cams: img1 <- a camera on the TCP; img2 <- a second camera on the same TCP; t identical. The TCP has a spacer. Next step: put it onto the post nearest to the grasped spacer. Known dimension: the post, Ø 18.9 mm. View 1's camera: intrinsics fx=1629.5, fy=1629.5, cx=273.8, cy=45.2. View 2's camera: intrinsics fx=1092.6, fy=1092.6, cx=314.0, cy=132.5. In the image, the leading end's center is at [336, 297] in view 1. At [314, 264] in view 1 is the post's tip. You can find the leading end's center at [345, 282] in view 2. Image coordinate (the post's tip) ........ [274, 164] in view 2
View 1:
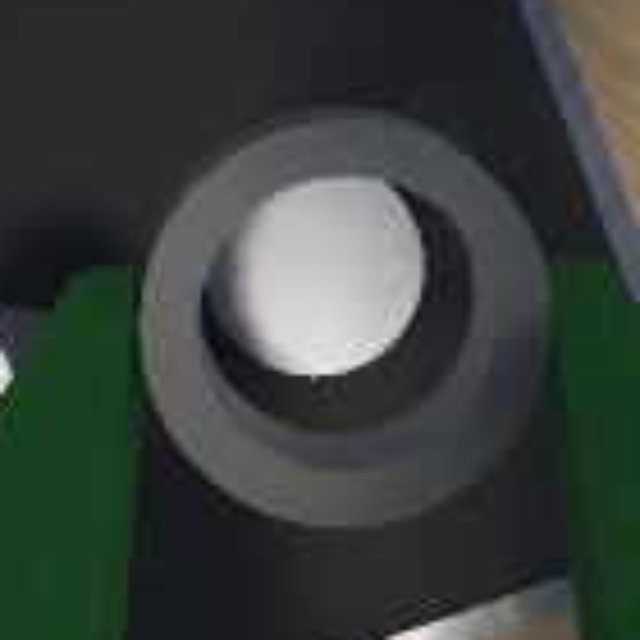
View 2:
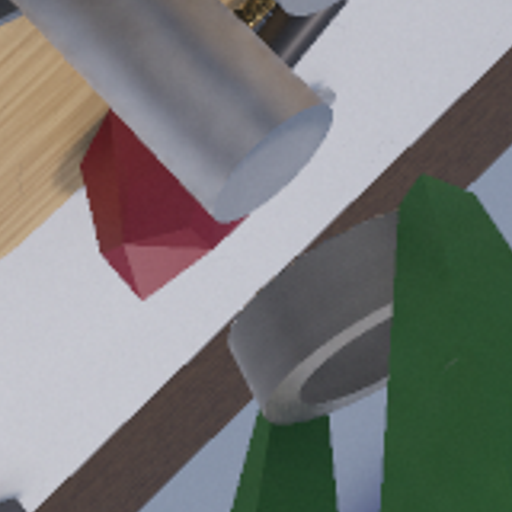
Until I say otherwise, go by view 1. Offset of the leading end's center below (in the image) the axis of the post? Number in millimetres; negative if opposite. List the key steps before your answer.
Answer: Leading end at [336, 297], post at [314, 264]
Gap along the axis ≈ 16.2 mm
Pushed straight on, it lands at [337, 303]
Its miss has a component of 38.6 px toward the bottom of the picture
Scale that way ≈ 11.73 px/mm
Offset = 38.6 / 11.73 = 3.3 mm
=> 3.3

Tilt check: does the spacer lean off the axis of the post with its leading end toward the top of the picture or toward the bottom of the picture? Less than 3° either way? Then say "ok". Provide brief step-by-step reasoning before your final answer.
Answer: Leading end at [336, 297]
10 mm back along its center line: [348, 328]
If it were straight, that would be at [336, 292]
The difference has a component of 35.9 px toward the bottom of the picture
At about 14.46 px/mm, that's 35.9 / 14.46 = 2.5 mm
Its rear end leans asin(2.5 / 10) = 14° that way, so its leading end points toward the top of the picture
=> up

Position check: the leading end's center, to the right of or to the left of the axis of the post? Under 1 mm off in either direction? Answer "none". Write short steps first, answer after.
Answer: Leading end at [336, 297], post at [314, 264]
Gap along the axis ≈ 16.2 mm
Pushed straight on, it lands at [337, 303]
Its miss has a component of 23.0 px right
Scale that way ≈ 11.62 px/mm
Offset = 23.0 / 11.62 = 2.0 mm
=> right

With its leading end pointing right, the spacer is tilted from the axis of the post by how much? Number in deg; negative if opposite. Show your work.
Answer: Leading end at [336, 297]
10 mm back along its center line: [348, 328]
If it were straight, that would be at [336, 292]
The difference has a component of 12.2 px right
At about 14.29 px/mm, that's 12.2 / 14.29 = 0.9 mm
Its rear end leans asin(0.9 / 10) = 5° that way, so its leading end points left
=> -5
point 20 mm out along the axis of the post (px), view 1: [309, 250]
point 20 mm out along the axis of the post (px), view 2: [393, 285]
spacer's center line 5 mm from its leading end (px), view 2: [367, 320]
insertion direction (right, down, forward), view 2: [-0.68, -0.67, 0.31]
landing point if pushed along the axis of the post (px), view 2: [250, 183]
